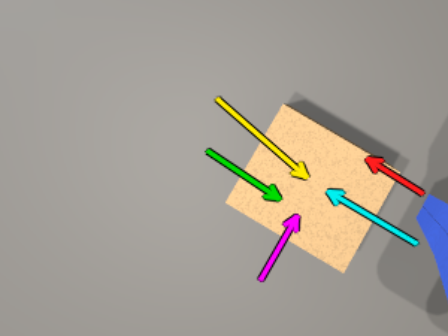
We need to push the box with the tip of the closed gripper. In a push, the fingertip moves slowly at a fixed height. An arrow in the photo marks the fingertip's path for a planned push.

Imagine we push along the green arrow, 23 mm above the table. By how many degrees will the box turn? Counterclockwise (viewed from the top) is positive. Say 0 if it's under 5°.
13
